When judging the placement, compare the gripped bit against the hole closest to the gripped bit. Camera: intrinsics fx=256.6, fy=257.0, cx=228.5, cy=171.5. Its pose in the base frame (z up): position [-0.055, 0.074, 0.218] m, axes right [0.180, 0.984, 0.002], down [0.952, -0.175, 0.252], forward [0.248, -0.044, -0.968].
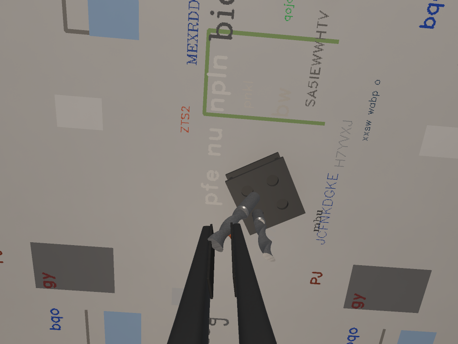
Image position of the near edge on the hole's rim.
[245, 185]

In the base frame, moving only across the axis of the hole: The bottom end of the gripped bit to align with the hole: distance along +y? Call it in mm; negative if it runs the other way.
-4.3

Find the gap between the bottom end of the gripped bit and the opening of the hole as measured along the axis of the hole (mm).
12.1

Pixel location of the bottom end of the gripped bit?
[254, 197]

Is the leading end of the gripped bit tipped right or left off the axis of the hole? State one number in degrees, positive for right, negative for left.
+17

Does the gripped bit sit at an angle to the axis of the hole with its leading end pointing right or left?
Right

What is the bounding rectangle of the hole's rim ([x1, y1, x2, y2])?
[241, 185, 253, 196]

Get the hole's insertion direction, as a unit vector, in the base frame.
[0.00, 0.00, -1.00]

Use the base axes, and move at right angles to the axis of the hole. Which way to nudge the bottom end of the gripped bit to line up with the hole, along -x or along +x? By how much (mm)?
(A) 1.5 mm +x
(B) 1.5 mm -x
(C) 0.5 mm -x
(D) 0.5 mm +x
B

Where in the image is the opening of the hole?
[247, 191]

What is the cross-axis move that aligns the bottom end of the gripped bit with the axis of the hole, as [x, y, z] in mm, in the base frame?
[-1.5, -4.3, 0.0]

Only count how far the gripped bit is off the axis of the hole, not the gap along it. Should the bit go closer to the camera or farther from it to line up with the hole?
Closer

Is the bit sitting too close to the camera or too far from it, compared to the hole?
Too far

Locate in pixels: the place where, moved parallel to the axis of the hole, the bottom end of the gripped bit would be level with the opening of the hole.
[252, 192]

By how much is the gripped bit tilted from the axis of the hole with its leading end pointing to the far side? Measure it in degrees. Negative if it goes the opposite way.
+9

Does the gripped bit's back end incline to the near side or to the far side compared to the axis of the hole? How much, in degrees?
9° to the near side

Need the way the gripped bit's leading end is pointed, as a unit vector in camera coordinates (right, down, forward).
[0.31, -0.17, 0.94]

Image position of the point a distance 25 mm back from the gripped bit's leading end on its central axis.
[246, 207]

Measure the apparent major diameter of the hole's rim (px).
12

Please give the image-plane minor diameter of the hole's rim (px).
11
